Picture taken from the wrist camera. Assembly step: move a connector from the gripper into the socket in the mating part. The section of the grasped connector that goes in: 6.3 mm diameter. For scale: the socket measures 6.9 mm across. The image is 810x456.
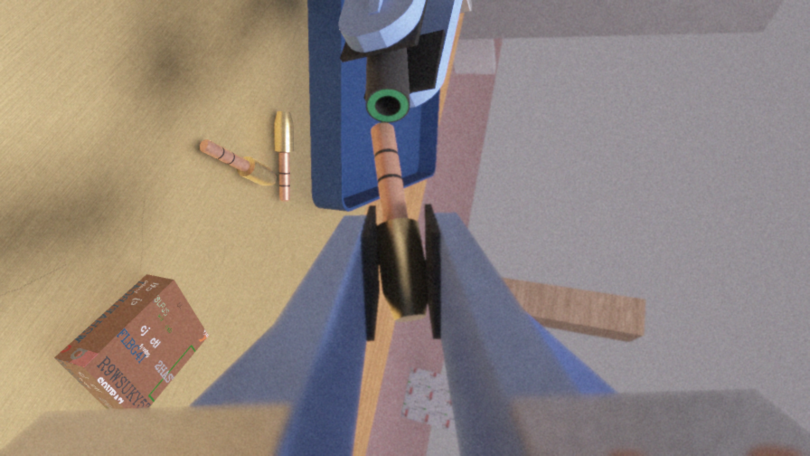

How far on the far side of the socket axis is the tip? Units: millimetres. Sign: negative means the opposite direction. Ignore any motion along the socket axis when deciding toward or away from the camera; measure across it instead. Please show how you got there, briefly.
Tip at [381, 127], socket at [387, 106]
Gap along the axis ≈ 0.8 mm
Pushed straight in, it lands at [381, 125]
Its miss has a component of 19.0 px farther from the camera
Scale that way ≈ 2.84 px/mm
Offset = 19.0 / 2.84 = 6.7 mm
Final answer: 6.7

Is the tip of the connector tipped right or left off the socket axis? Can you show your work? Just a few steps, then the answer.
Tip at [381, 127]
50 mm back along its center line: [408, 306]
If it were straight, that would be at [383, 295]
The difference has a component of 25.6 px right
At about 4.51 px/mm, that's 25.6 / 4.51 = 5.7 mm
Its rear end leans asin(5.7 / 50) = 7° that way, so its tip points left
Final answer: left

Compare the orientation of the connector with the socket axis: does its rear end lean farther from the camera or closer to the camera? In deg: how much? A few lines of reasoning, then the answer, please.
If it were straight, the connector would be seen about 44° from end-on
It's seen about 55° from end-on
Its rear end leans 55 - 44 = 11° farther from the camera, so its tip points closer to the camera
Final answer: 11 degrees farther
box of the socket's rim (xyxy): [374, 95, 400, 116]
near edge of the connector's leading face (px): [382, 122]
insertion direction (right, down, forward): [-0.04, -0.84, 0.54]
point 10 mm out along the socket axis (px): [388, 133]
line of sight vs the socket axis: 41 degrees
